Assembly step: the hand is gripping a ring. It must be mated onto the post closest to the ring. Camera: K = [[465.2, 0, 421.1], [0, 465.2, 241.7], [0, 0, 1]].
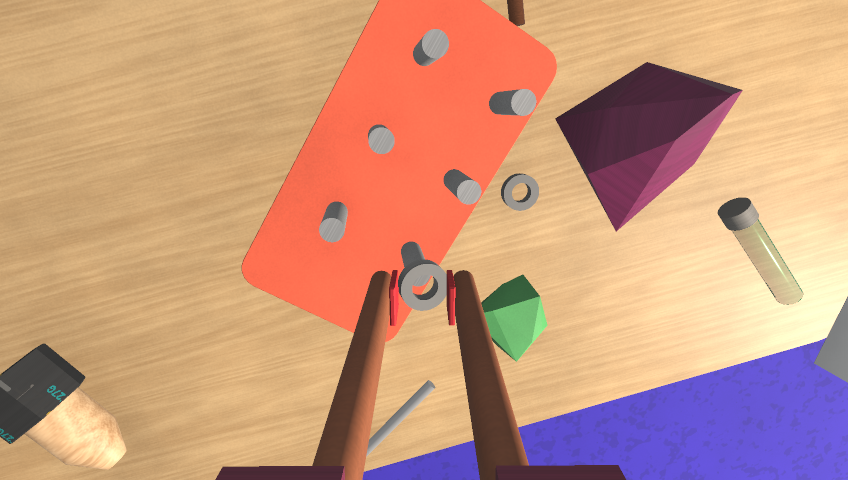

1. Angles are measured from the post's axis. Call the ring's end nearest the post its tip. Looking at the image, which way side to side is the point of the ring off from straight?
Left
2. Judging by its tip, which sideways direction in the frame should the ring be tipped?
Right
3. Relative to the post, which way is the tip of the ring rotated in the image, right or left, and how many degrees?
Left, 10 degrees
